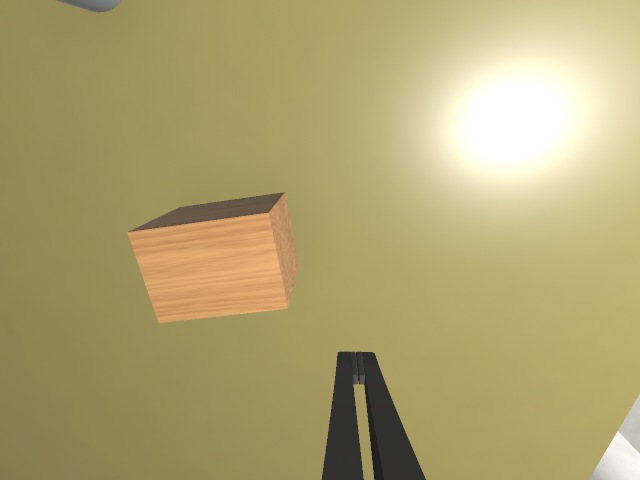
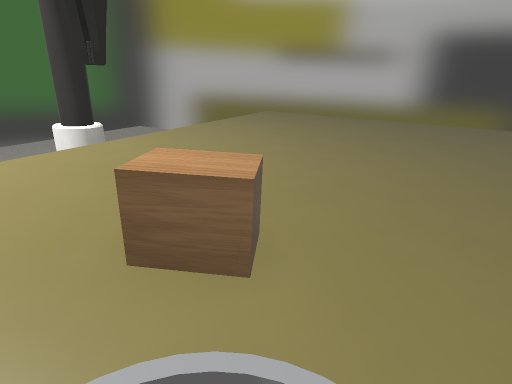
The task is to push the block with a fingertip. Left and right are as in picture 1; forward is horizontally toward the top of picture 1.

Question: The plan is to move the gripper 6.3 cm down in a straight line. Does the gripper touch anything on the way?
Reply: No.
